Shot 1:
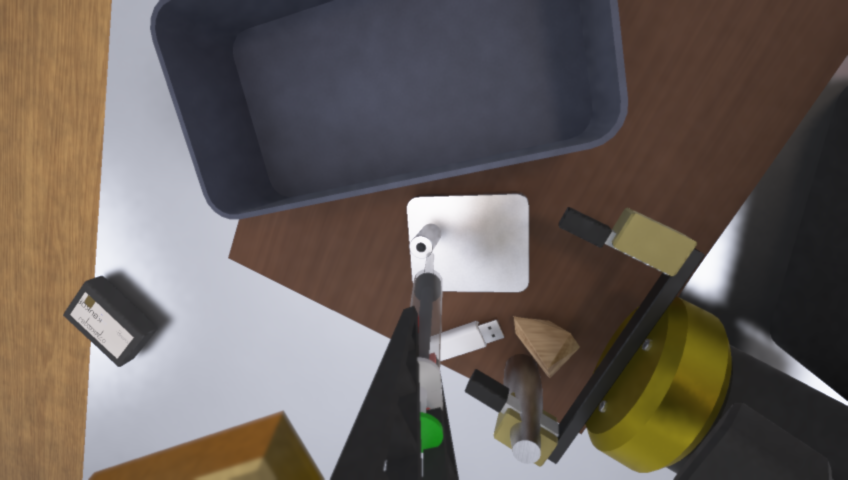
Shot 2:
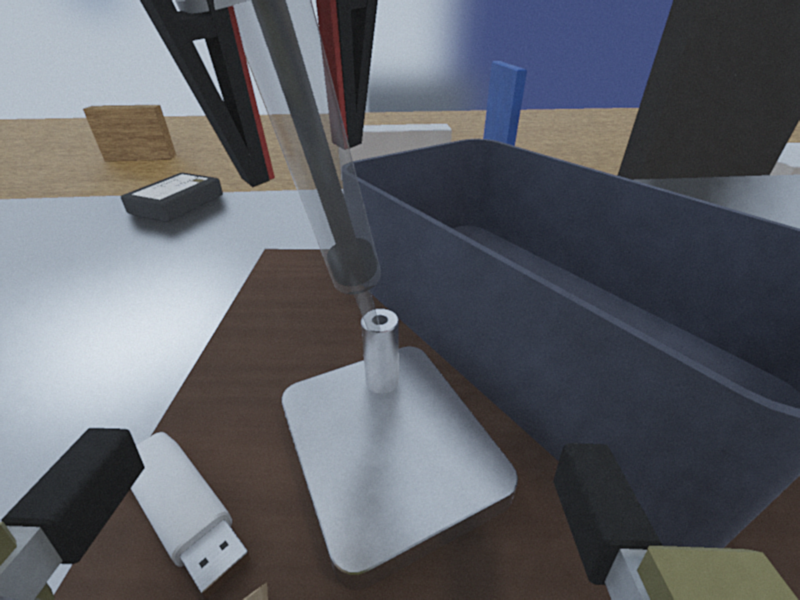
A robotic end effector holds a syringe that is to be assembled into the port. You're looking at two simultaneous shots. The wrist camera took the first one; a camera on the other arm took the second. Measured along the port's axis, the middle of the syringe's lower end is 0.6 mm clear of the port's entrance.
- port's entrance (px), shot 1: (421, 247)
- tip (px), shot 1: (430, 255)
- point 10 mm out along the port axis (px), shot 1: (416, 253)
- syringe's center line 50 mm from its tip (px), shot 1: (425, 319)
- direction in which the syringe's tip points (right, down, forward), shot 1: [0.06, -0.46, 0.89]
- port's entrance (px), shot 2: (379, 319)
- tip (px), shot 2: (374, 330)
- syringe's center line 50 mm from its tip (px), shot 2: (328, 186)
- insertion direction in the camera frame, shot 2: [0.00, 0.81, 0.58]
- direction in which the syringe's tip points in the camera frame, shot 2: [0.15, 0.67, 0.73]
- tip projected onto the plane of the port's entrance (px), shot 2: (374, 331)
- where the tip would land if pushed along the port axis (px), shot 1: (430, 254)
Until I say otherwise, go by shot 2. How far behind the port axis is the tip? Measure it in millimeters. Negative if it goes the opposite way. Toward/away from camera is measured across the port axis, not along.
-5.7
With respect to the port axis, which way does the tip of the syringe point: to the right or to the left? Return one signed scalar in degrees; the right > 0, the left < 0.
9
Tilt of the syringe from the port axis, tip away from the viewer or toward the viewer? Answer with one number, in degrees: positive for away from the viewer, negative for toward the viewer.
11
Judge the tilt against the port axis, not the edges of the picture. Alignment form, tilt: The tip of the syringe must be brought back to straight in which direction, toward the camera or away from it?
The tip must be brought back 11° toward the camera.
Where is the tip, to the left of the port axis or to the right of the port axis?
left
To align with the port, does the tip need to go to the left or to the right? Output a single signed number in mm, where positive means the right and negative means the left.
1.9
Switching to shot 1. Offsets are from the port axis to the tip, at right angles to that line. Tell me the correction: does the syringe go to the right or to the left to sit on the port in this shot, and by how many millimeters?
To the left, 4.9 millimeters
